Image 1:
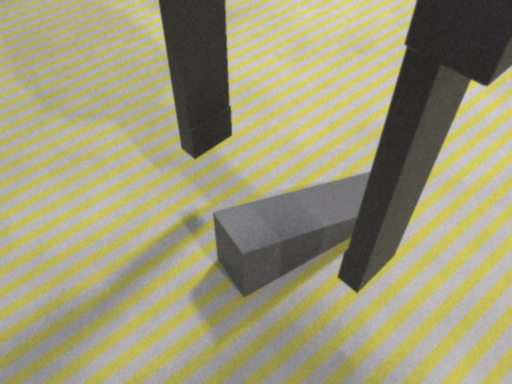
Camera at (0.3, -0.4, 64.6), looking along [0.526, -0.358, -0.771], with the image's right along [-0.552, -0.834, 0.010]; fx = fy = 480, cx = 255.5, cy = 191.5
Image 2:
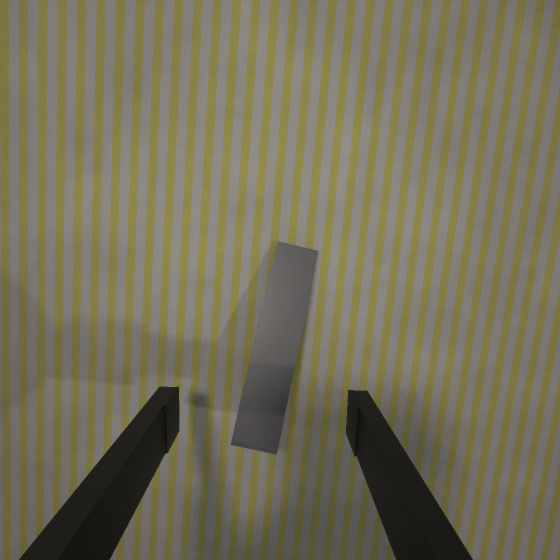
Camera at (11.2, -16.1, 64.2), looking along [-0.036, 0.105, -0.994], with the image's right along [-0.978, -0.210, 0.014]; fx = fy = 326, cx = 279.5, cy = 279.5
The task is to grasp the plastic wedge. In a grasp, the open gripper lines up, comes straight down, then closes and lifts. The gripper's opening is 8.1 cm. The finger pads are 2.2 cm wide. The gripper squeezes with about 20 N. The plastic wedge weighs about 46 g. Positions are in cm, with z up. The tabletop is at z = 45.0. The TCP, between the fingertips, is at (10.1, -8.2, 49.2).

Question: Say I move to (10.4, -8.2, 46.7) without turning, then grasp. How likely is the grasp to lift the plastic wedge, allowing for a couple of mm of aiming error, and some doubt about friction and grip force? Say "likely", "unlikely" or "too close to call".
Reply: likely

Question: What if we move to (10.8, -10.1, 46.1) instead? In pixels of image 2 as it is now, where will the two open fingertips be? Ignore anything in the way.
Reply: (189, 347) and (330, 350)

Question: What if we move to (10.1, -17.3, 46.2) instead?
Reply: (225, 224) and (373, 228)

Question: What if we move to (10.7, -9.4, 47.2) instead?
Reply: (181, 366) and (332, 369)

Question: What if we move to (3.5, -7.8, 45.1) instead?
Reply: (302, 401) and (433, 404)
